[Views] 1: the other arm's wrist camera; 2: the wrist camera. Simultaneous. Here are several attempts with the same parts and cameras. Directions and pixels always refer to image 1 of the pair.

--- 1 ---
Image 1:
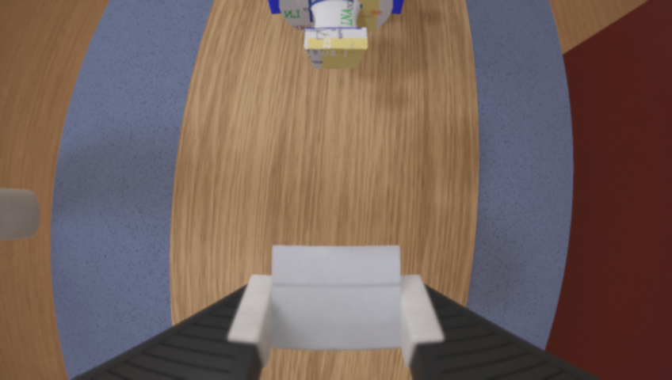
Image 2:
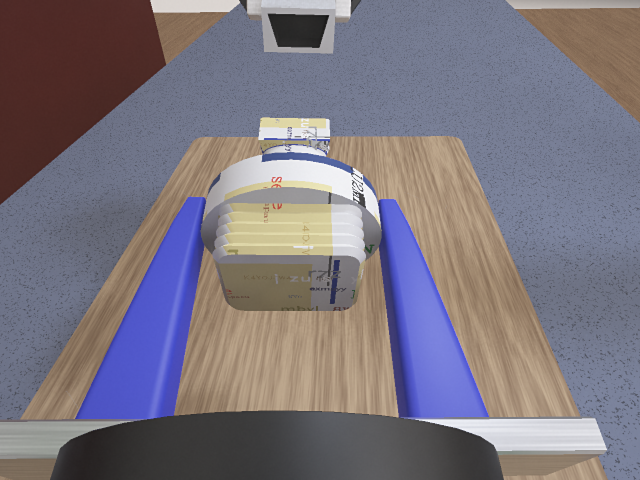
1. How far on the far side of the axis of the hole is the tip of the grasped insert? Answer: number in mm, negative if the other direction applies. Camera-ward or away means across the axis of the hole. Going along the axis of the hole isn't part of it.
0
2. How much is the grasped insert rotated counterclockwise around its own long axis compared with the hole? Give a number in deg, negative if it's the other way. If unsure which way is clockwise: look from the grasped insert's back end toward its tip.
0
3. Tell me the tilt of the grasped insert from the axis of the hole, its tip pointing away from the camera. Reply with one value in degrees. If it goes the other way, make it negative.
0
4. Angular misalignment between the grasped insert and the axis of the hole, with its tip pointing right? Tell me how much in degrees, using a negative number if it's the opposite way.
0
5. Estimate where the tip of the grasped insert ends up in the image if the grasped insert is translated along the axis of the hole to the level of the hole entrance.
[336, 249]

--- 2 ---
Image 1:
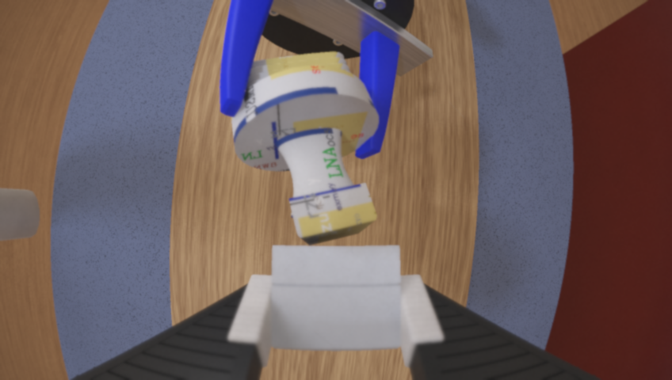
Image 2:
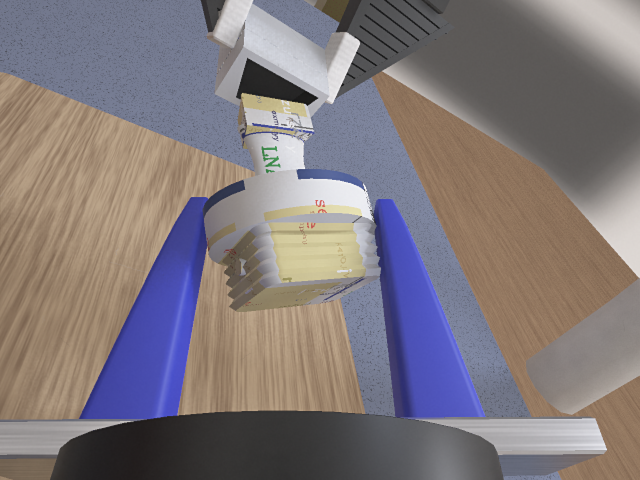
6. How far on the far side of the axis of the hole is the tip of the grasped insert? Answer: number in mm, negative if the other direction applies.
2
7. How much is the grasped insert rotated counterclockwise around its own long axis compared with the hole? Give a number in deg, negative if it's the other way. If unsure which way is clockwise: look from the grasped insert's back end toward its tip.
8
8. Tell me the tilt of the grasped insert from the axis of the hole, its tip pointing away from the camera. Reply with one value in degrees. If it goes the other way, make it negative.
-6
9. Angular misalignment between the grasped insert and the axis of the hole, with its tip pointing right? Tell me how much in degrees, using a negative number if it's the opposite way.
16
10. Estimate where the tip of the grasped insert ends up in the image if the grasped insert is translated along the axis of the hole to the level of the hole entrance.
[336, 250]

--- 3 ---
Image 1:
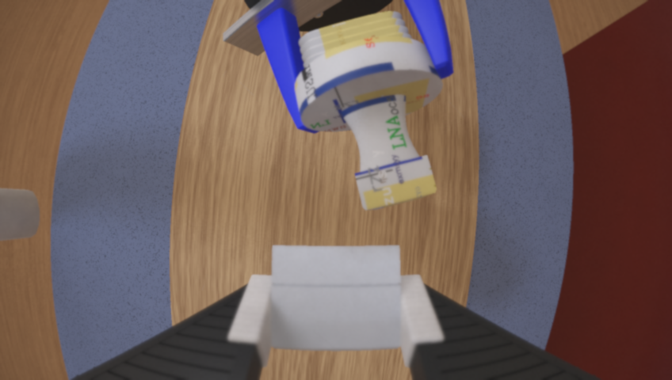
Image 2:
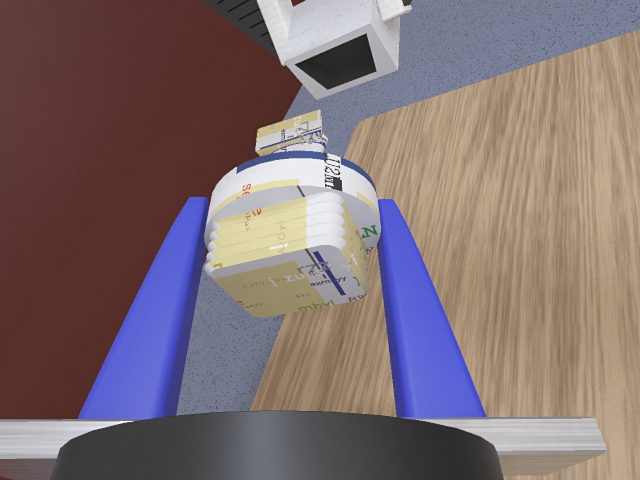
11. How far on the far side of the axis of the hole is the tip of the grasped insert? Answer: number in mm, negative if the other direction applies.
8
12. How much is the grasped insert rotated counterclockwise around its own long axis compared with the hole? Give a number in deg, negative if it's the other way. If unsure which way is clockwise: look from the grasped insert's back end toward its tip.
-12
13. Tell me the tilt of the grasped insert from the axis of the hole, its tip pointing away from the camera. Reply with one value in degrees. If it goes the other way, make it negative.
10
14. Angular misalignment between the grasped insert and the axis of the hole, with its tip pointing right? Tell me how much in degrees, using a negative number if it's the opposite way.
12
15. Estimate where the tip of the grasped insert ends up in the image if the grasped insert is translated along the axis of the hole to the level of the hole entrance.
[402, 250]

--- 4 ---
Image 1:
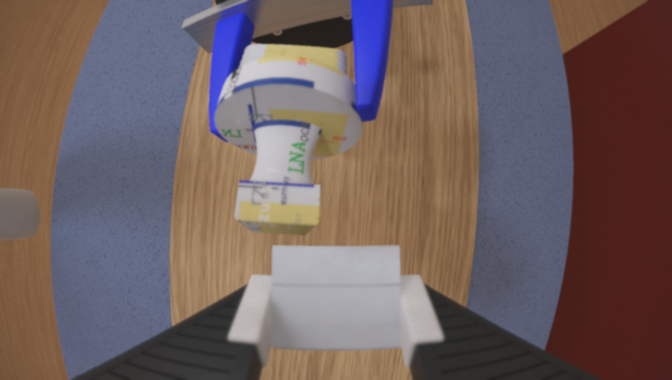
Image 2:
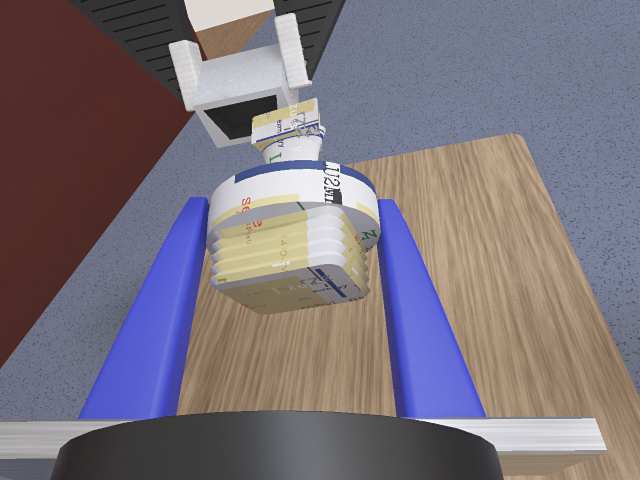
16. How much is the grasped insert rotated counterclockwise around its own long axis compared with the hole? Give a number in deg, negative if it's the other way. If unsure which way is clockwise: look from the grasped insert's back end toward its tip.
7
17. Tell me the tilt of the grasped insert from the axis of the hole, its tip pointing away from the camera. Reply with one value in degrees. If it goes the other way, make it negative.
-7
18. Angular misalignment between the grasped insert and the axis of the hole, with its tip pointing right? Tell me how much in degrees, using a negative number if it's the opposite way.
-1
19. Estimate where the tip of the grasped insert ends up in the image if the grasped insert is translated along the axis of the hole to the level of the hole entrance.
[276, 248]

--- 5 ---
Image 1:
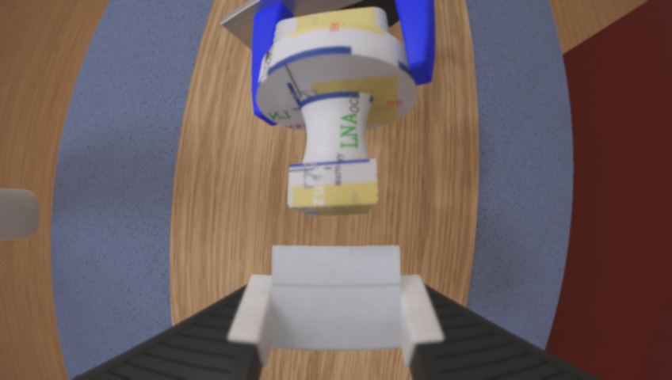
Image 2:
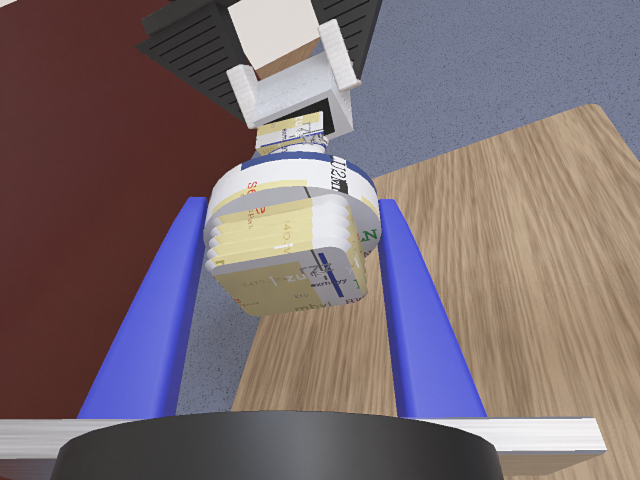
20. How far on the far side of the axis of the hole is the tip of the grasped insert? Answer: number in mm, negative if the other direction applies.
-6
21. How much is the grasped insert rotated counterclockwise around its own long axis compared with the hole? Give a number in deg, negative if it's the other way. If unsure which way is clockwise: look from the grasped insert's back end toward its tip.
-10
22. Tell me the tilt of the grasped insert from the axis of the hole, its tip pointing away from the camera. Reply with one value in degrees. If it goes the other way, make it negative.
0
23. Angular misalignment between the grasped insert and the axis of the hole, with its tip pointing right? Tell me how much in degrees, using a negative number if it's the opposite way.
0
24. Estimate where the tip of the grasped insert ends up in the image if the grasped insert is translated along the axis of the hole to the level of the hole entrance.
[335, 247]
